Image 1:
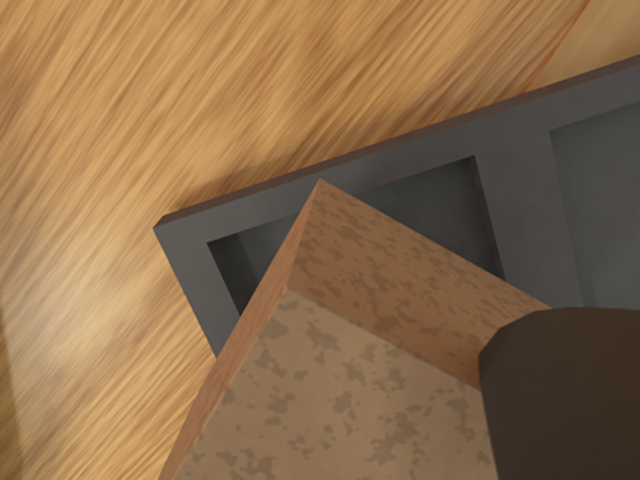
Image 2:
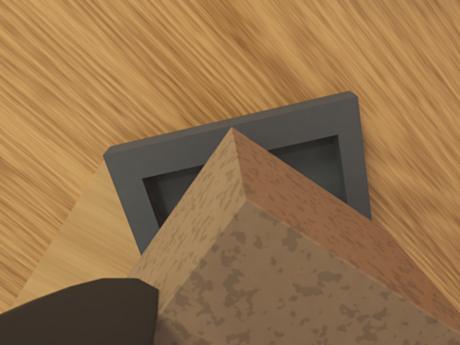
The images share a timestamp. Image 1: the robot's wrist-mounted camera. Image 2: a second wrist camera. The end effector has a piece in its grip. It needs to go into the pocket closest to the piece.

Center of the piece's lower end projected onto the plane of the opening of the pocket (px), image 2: [252, 234]
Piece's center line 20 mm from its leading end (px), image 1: [372, 410]
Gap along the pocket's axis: 1.23 cm

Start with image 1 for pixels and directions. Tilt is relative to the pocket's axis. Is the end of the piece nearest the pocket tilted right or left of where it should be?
right

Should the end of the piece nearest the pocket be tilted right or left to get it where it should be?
left
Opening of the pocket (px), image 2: [258, 240]
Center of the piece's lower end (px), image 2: [255, 255]
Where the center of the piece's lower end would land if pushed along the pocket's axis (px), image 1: [367, 324]
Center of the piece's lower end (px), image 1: [371, 353]

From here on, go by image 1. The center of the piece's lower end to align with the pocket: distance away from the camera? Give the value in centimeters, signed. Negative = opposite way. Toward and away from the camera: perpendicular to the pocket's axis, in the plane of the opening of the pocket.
-0.17
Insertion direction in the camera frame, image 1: [0.01, -0.37, 0.93]
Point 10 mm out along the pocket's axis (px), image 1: [380, 339]
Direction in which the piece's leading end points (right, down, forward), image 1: [0.08, -0.35, 0.93]
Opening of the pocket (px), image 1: [377, 317]
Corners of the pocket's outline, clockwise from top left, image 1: [206, 242], [474, 154], [531, 384], [299, 446]
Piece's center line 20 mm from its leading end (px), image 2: [262, 295]
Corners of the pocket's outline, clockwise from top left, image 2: [141, 178], [337, 134], [360, 295], [193, 326]

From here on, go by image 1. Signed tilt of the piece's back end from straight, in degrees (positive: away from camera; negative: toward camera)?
-2°

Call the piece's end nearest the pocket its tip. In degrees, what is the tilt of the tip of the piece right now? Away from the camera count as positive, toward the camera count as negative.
+2°
